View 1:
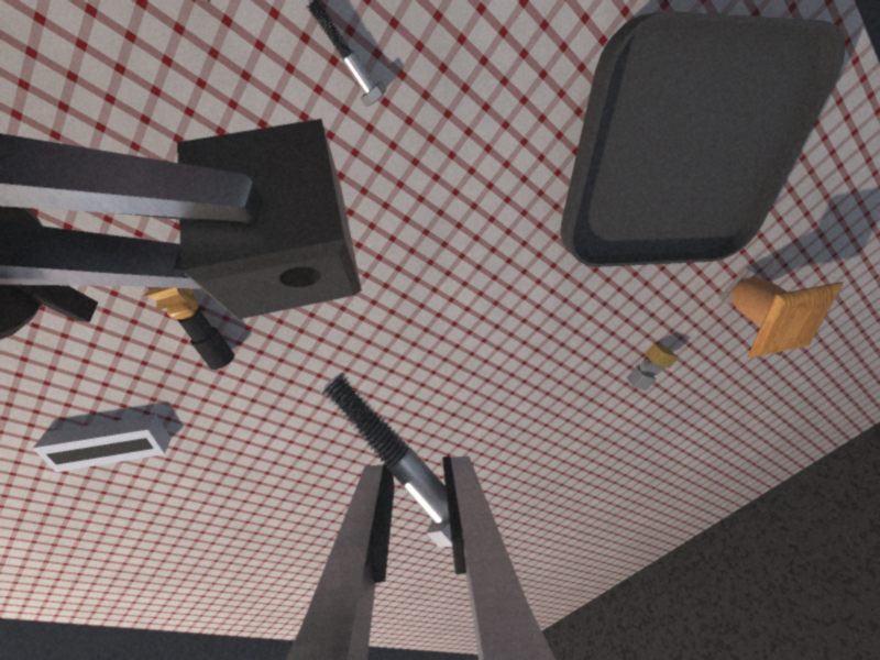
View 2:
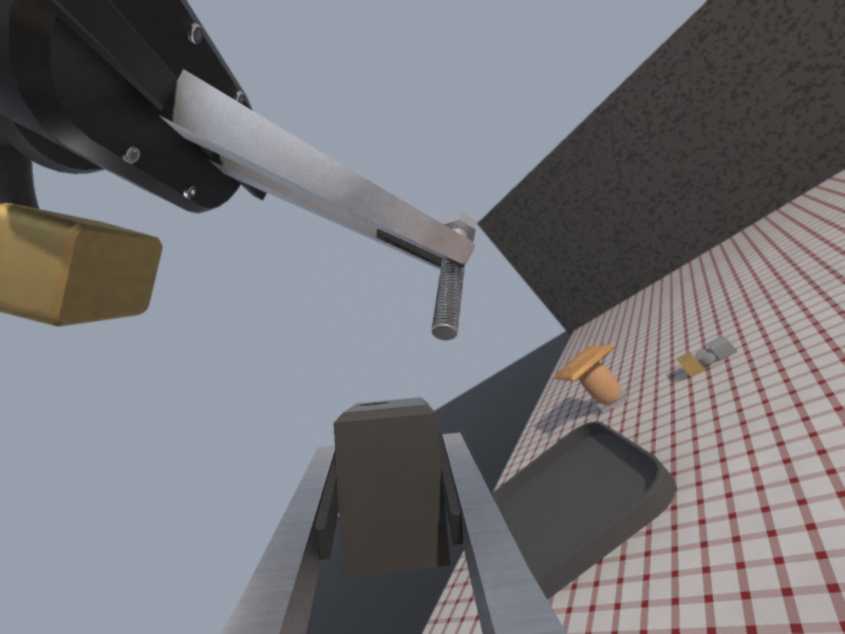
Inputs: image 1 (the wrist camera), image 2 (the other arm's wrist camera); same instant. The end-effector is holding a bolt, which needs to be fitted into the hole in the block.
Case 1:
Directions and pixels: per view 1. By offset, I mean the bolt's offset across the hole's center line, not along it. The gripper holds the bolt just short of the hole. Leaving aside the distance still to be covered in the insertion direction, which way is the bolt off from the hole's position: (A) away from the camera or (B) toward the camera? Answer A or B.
A
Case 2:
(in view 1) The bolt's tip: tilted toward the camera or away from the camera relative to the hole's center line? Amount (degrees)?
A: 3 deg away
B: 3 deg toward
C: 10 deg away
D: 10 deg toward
D
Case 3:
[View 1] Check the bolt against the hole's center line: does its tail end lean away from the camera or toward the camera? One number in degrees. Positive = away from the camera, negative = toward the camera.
+10
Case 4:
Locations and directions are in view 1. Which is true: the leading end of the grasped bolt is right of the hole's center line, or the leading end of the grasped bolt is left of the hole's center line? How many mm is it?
Right, 3 mm
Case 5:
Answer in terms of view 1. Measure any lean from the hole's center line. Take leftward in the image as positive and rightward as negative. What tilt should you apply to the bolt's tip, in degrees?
-32°
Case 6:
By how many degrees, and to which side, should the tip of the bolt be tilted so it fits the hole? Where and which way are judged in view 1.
32° to the right
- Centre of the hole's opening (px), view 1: (300, 277)
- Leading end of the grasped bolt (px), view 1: (331, 381)
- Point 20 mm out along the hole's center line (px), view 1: (312, 363)
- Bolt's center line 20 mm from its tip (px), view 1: (384, 440)
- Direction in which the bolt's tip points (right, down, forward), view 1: [-0.67, -0.74, 0.01]
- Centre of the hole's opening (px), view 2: (374, 403)
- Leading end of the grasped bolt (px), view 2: (444, 333)
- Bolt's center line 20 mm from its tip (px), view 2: (450, 283)
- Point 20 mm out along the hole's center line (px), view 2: (369, 334)
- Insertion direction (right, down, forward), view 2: [0.09, 0.99, -0.14]
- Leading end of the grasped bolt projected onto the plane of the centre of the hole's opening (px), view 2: (450, 396)
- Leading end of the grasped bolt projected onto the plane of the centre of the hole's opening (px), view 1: (321, 316)
